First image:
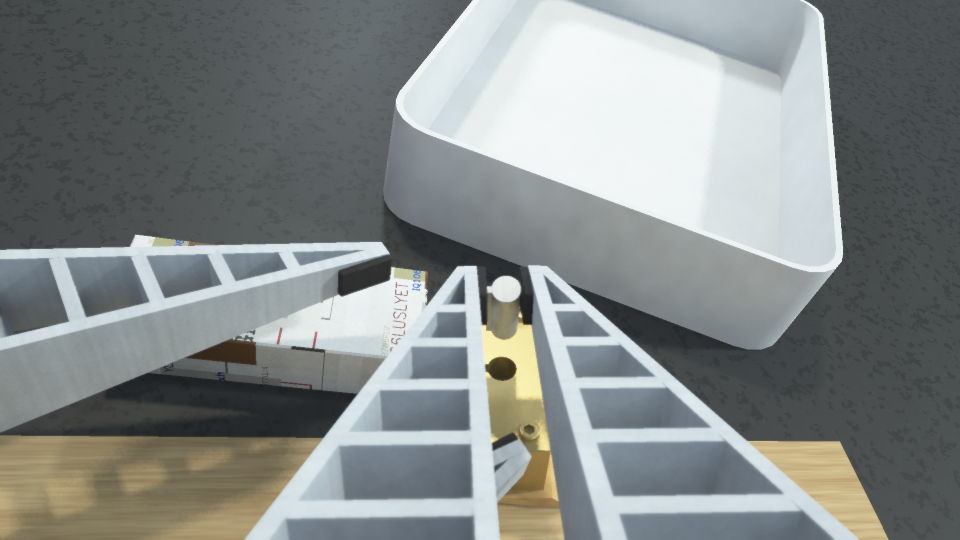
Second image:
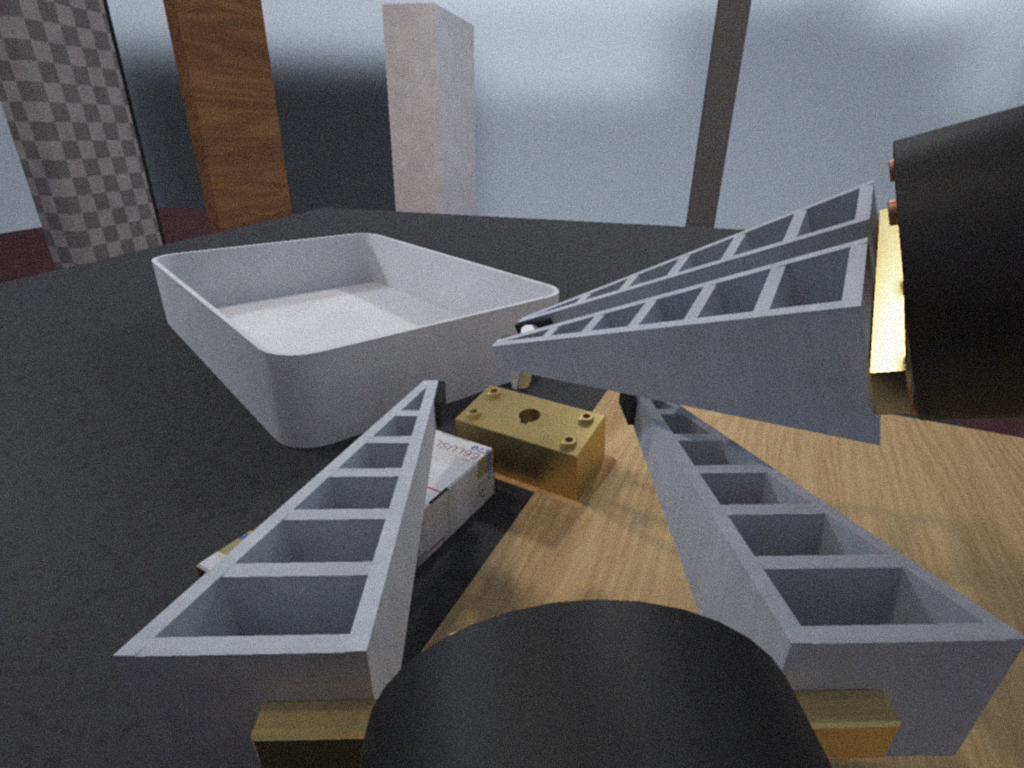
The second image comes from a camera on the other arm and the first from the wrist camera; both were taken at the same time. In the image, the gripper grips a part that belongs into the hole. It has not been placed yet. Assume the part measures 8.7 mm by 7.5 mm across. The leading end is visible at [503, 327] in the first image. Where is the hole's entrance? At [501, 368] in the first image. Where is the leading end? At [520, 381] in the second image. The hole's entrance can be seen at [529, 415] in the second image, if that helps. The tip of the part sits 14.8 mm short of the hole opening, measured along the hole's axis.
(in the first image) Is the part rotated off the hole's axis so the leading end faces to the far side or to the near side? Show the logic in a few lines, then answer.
If it were straight, the part would be seen about 39° from end-on
It's seen about 23° from end-on
Its back end leans 39 - 23 = 16° to the near side, so its leading end points to the far side
=> Far side
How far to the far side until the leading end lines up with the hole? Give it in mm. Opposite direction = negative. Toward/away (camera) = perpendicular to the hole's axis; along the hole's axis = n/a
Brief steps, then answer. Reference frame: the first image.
The first image: leading end at [503, 327], hole at [501, 368]
The second image: leading end at [520, 381], hole at [529, 415]
Let g be the gap along the axis, d the offset away from the first image's camera, and s the offset to the right in the first image
s ≈ -0.3 mm
In the first image it looks 11.2 mm out along the axis: 0.59 g + 0.81 d = 11.2
In the second image it looks -2.7 mm across the axis (right is positive): -0.8 d + 0.59 s = -2.7
Solving: g = 14.7 mm, d = 3.2 mm
=> -3.2
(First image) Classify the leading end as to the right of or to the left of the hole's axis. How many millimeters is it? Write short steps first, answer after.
Leading end at [503, 327], hole at [501, 368]
Gap along the axis ≈ 14.8 mm
Pushed straight in, it lands at [501, 359]
Its miss has a component of 1.1 px left
Scale that way ≈ 3.45 px/mm
Offset = 1.1 / 3.45 = 0.3 mm
=> 0.3 mm left
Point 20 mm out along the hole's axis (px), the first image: [505, 324]
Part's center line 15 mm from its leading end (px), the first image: [505, 305]
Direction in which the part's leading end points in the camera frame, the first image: [0.01, 0.46, 0.89]
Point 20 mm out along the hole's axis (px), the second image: [526, 371]
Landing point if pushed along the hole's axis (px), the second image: [522, 413]
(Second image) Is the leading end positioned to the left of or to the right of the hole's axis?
Left
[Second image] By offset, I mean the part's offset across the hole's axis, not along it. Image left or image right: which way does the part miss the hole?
Image left
